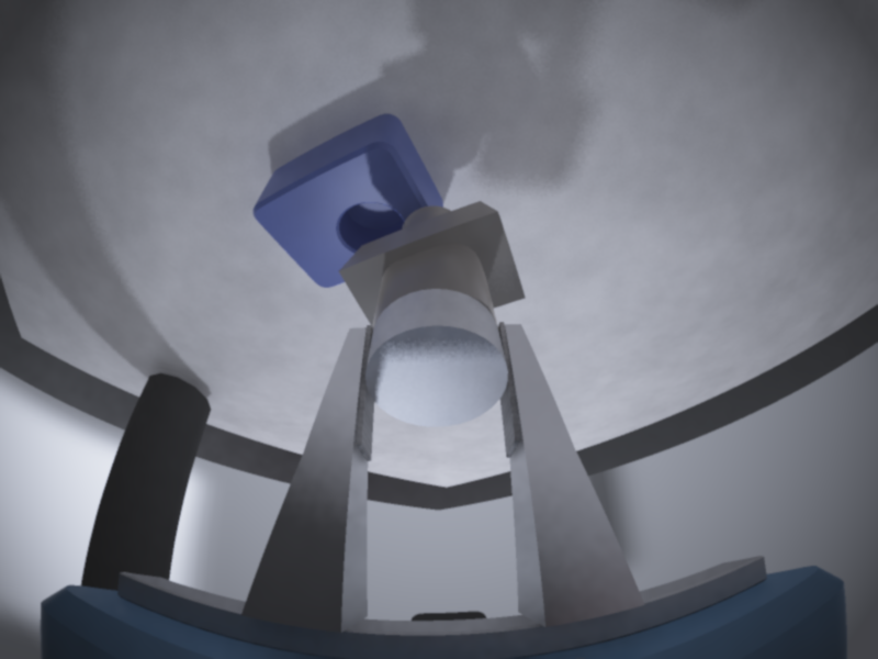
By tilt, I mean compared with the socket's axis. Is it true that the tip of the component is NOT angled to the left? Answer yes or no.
yes
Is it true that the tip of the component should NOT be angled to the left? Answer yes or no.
no
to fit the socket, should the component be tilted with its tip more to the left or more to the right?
left
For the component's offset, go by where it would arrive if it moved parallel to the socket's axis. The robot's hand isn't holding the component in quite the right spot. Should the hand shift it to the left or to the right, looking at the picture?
It should shift it to the left.
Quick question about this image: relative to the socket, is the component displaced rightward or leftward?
It's displaced rightward.
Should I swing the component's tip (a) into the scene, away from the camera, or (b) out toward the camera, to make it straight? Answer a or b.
b
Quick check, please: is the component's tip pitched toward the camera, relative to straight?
No
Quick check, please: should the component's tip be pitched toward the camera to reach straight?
Yes
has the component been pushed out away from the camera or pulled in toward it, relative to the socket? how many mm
pulled in toward the camera, 3 mm
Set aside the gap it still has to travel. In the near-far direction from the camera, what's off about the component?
It's too near the camera.
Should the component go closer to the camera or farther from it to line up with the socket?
Farther
